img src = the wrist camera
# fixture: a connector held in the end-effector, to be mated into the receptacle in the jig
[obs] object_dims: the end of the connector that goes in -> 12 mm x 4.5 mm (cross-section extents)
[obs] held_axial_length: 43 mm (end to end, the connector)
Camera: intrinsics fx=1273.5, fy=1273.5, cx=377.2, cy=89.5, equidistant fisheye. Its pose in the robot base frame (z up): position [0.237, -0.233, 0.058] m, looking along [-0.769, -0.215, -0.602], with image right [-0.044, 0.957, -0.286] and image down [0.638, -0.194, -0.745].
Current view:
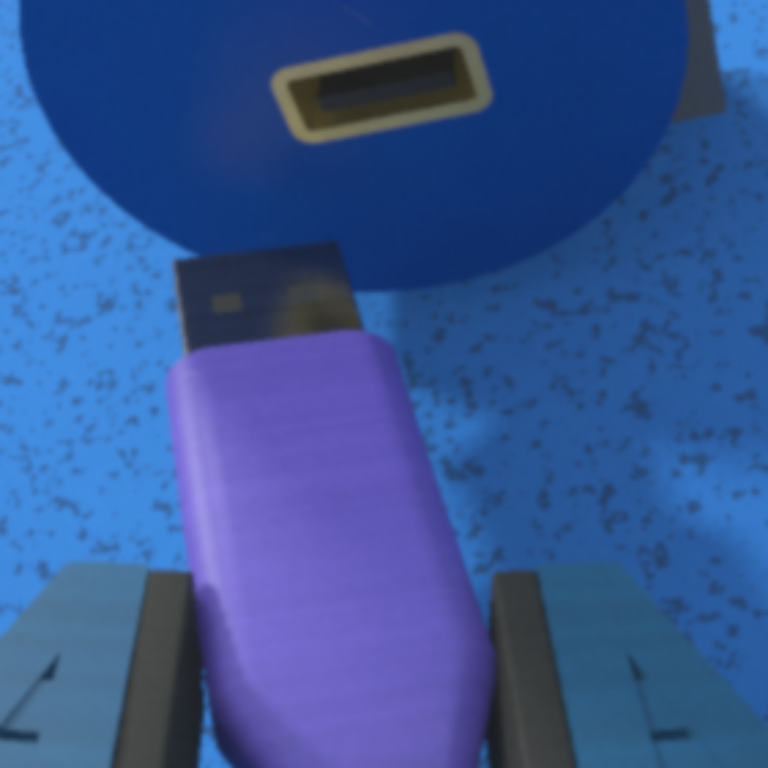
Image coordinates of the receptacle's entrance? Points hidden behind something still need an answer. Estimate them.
[381, 89]
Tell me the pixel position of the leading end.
[256, 272]
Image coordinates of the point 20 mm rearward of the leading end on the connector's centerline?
[301, 475]
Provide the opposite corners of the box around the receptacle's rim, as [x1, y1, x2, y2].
[284, 44, 478, 132]
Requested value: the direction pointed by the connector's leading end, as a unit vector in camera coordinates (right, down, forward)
[-0.21, -0.50, 0.84]
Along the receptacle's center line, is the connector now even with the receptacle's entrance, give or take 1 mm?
no
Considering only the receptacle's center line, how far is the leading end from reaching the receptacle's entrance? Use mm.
5.5 mm
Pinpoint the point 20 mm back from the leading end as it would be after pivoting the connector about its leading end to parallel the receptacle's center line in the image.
[222, 508]
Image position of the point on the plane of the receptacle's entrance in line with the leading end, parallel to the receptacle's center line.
[264, 218]
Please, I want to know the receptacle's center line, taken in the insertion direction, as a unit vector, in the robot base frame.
[-1.00, 0.00, 0.00]
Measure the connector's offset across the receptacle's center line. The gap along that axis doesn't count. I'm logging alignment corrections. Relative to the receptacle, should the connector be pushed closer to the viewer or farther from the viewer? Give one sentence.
It should be pushed closer to the viewer.
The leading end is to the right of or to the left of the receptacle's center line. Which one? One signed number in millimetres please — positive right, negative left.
-7.3
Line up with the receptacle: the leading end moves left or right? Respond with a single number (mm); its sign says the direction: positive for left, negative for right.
-7.3
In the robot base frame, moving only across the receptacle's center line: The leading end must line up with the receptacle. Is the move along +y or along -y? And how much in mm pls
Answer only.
12.1 mm +y
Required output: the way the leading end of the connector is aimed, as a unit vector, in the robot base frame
[-0.96, -0.28, -0.07]
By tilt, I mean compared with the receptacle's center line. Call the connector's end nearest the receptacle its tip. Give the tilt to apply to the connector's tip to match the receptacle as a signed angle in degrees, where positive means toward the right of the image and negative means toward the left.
+13°
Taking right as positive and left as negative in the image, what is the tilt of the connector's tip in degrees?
-13°
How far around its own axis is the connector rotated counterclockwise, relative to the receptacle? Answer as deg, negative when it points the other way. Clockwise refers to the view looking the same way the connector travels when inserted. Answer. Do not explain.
-18
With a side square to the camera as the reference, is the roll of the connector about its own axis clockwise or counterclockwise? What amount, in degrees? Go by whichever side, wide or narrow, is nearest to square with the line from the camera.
6° clockwise
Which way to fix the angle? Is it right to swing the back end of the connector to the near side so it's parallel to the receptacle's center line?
no
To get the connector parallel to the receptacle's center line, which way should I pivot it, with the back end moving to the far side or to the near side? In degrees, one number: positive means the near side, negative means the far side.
-10
